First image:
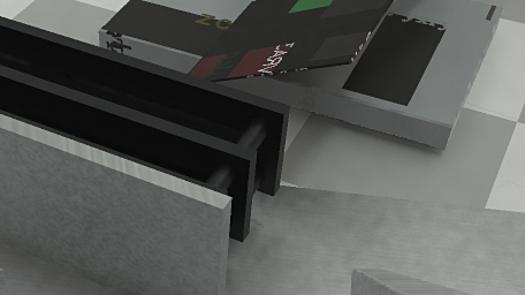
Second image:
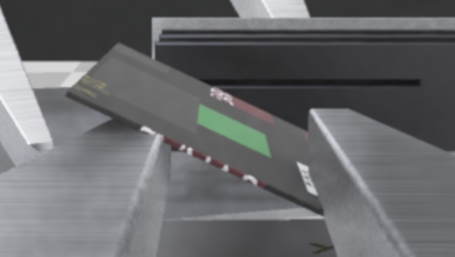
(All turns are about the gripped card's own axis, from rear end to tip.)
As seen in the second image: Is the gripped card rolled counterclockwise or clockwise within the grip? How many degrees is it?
25 degrees clockwise
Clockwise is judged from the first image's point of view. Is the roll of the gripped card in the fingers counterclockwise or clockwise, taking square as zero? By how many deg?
25 degrees counterclockwise
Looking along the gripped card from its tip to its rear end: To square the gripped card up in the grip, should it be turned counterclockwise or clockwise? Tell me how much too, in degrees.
25 degrees clockwise
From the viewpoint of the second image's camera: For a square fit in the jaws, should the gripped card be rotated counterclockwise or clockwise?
Counterclockwise
